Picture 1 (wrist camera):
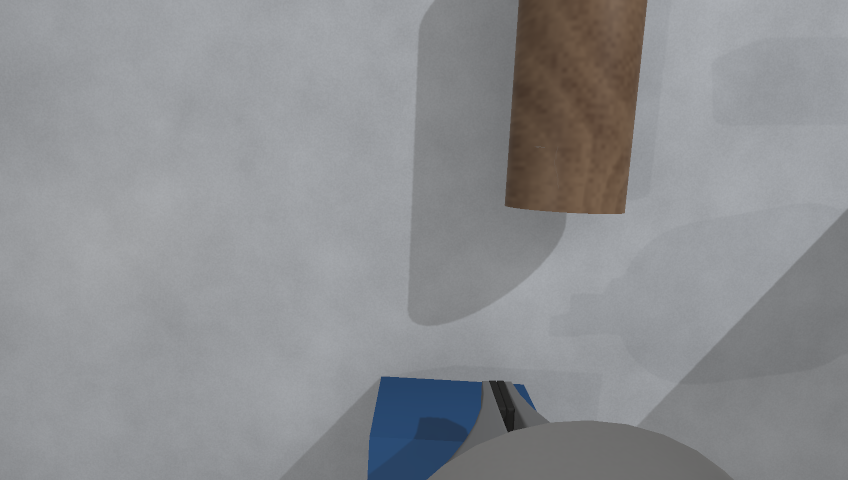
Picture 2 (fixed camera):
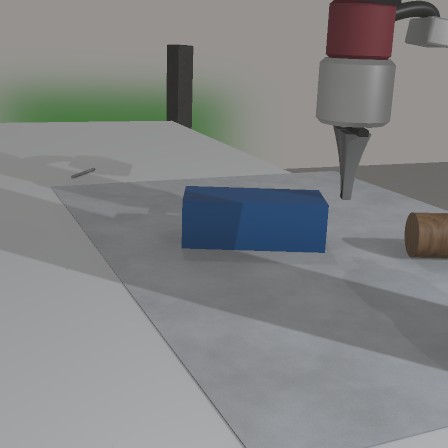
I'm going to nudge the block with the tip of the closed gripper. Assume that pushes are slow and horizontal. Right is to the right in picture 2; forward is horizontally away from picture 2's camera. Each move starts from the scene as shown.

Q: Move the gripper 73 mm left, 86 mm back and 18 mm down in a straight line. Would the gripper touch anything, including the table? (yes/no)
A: yes

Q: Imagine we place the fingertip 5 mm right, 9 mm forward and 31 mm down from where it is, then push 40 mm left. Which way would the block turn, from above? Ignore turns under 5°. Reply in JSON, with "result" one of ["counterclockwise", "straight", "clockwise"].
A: {"result": "straight"}

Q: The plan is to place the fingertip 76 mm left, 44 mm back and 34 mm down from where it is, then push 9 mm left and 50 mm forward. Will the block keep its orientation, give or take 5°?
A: Yes.

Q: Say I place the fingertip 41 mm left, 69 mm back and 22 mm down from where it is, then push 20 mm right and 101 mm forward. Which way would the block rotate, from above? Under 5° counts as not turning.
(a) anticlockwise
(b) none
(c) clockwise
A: a

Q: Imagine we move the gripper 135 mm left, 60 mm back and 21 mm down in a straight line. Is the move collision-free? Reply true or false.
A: false

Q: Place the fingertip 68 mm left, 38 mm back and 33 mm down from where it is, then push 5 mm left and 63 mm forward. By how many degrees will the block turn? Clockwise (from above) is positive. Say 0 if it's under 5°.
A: -34

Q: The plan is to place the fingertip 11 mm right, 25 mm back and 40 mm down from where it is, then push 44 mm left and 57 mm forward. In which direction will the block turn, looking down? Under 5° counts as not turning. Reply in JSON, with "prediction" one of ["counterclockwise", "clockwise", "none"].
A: {"prediction": "counterclockwise"}

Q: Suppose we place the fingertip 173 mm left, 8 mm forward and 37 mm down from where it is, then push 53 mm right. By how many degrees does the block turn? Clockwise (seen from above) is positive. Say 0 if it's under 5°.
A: 0

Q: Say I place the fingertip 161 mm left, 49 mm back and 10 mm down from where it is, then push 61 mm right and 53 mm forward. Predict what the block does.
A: It slides, and turns clockwise by about 20° (seen from above).

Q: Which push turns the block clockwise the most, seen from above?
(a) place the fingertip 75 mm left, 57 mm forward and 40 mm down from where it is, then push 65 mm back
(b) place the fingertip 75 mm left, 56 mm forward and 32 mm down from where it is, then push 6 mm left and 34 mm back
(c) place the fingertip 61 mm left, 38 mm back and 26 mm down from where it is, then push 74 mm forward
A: (a)

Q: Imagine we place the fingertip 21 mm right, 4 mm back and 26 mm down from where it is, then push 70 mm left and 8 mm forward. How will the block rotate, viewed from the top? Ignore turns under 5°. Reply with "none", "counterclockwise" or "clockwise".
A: none

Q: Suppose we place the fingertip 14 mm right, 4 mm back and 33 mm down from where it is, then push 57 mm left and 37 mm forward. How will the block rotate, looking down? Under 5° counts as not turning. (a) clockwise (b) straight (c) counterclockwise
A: c

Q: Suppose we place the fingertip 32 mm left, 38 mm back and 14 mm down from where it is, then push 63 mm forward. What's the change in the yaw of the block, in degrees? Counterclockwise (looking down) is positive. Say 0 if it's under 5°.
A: 32

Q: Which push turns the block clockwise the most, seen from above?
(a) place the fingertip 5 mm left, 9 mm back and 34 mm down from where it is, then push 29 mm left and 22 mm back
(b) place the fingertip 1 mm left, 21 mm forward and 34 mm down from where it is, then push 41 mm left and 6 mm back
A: (a)
